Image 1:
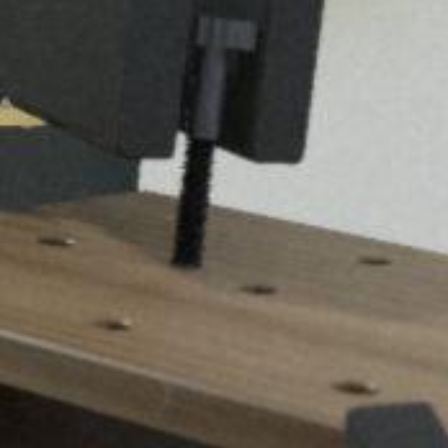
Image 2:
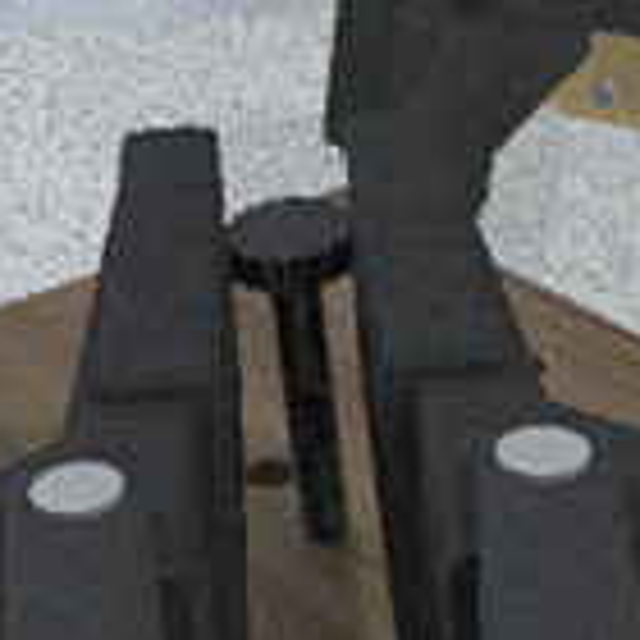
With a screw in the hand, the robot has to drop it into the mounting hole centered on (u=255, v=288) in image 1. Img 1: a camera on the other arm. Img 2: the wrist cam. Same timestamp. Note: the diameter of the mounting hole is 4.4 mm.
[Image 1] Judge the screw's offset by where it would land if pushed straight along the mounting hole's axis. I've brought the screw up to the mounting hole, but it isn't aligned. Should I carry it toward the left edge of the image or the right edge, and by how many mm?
The right edge, 8.0 mm
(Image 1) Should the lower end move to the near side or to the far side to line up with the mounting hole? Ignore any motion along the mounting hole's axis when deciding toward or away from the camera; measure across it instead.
near side
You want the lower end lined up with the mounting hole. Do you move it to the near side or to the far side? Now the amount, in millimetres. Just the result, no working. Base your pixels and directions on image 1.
7.2 mm to the near side
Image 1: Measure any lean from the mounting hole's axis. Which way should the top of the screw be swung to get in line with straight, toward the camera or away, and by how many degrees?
Toward the camera, 5°
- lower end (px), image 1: (186, 265)
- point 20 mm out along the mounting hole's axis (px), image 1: (277, 106)
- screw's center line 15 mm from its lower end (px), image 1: (202, 132)
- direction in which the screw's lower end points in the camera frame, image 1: [-0.10, 0.95, 0.29]
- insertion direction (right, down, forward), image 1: [-0.09, 0.93, 0.36]
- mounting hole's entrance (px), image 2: (271, 471)
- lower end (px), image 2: (325, 530)
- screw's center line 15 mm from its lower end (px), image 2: (305, 371)
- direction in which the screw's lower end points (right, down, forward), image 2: [0.10, 0.86, 0.50]
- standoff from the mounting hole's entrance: 0.3 mm
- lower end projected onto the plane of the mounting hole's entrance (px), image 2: (325, 533)
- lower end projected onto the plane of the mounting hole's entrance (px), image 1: (186, 268)
